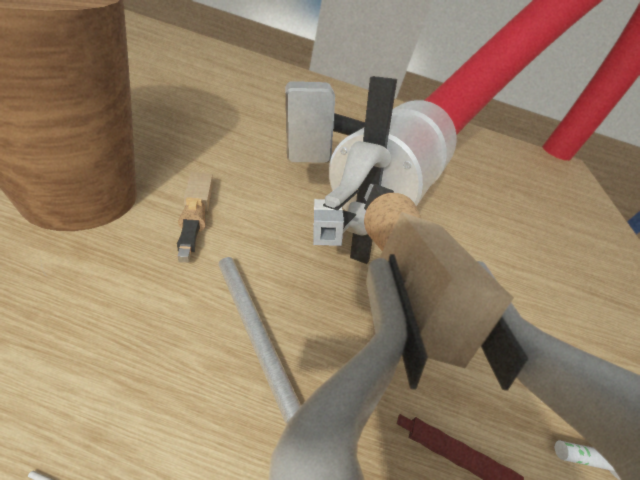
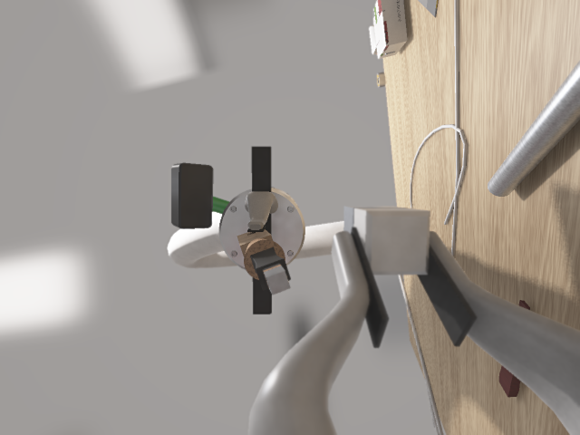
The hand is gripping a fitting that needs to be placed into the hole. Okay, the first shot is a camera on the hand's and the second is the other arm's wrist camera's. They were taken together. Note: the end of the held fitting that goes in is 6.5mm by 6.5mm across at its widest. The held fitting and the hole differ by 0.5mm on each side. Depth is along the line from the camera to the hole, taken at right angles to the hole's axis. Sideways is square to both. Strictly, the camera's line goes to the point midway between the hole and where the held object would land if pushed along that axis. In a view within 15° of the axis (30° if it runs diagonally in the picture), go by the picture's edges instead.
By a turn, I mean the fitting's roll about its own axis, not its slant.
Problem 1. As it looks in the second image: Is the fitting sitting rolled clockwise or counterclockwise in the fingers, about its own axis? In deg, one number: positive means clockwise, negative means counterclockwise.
-17.6

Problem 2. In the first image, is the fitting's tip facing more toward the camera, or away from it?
away
